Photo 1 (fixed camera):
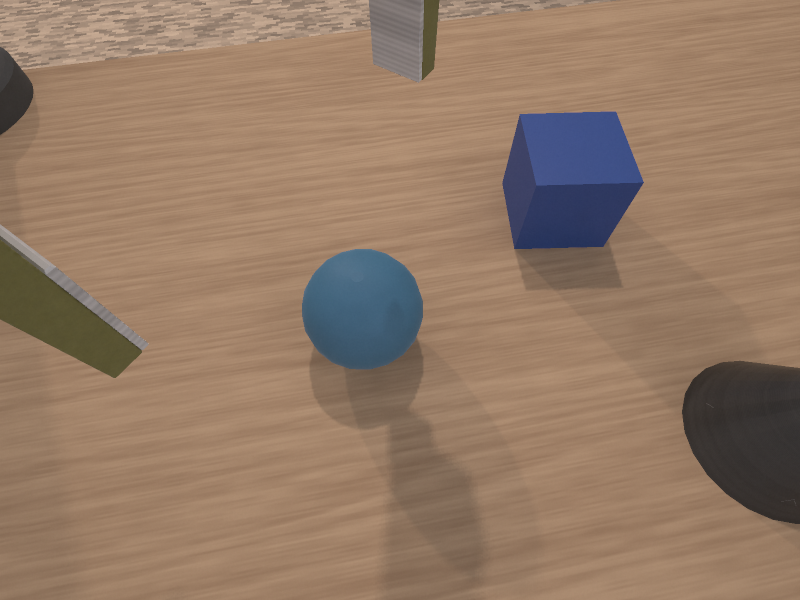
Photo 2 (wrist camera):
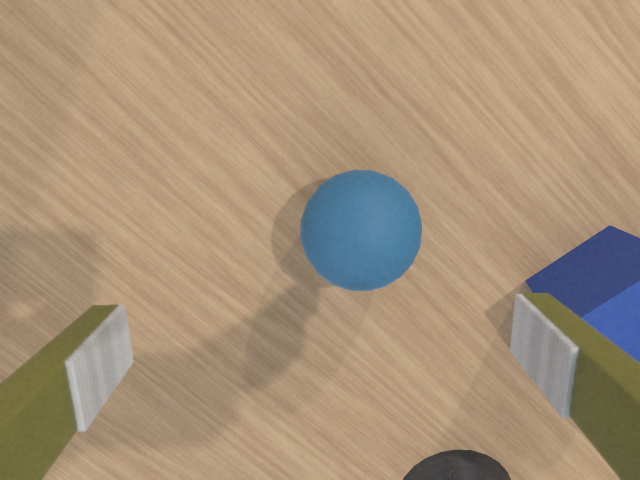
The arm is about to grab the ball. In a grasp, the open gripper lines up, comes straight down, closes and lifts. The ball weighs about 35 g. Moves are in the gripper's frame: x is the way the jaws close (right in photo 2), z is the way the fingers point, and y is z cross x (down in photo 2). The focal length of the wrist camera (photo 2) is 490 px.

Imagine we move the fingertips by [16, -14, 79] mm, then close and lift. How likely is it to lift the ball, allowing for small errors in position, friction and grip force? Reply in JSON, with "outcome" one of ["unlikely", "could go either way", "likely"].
{"outcome": "could go either way"}

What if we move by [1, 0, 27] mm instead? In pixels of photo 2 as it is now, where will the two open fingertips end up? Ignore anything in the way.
[169, 289] and [479, 280]

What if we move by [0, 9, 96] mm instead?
[215, 247] and [422, 241]

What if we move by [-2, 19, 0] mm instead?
[131, 404] and [496, 394]

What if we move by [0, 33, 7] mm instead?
[156, 436] and [491, 427]
